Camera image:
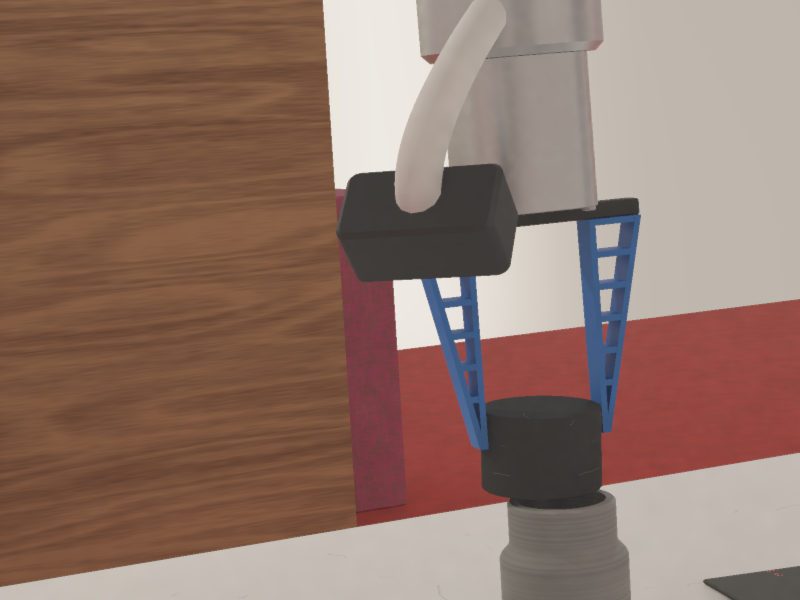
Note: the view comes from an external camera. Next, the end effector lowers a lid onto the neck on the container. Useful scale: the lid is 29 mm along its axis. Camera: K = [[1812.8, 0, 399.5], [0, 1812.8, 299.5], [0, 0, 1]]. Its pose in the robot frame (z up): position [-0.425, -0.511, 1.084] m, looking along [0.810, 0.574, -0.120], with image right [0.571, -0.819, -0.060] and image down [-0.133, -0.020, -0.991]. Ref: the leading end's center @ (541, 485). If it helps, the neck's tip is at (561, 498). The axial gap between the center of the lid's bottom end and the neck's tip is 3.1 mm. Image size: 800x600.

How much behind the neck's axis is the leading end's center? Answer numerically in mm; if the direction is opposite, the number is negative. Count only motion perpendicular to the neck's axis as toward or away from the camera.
9.2
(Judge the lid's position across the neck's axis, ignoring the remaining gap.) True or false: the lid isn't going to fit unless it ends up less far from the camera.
True
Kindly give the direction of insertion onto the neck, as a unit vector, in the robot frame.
[0.00, 0.00, -1.00]
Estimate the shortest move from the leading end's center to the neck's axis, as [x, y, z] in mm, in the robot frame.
[-4.4, -10.6, 0.0]
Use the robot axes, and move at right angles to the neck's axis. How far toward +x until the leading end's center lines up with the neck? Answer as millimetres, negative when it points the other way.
-4.4
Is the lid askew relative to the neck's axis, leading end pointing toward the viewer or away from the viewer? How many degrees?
away, 1°
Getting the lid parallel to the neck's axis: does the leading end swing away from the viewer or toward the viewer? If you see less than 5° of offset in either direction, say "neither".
neither
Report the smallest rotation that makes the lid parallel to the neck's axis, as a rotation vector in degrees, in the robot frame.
[-2, -1, 0]
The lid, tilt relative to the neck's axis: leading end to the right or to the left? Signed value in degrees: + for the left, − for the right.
2
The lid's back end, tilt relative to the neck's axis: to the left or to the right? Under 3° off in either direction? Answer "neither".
neither
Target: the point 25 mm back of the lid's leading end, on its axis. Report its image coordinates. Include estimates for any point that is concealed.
(540, 418)
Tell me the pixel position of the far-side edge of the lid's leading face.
(541, 472)
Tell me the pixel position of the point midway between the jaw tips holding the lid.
(541, 438)
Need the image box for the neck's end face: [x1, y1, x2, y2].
[509, 486, 613, 511]
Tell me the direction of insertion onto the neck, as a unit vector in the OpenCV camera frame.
[0.06, 0.99, 0.12]
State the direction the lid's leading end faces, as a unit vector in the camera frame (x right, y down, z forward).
[0.03, 0.99, 0.13]
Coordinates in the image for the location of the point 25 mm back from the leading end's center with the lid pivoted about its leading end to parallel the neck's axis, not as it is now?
(538, 418)
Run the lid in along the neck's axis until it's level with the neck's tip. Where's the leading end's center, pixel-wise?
(542, 493)
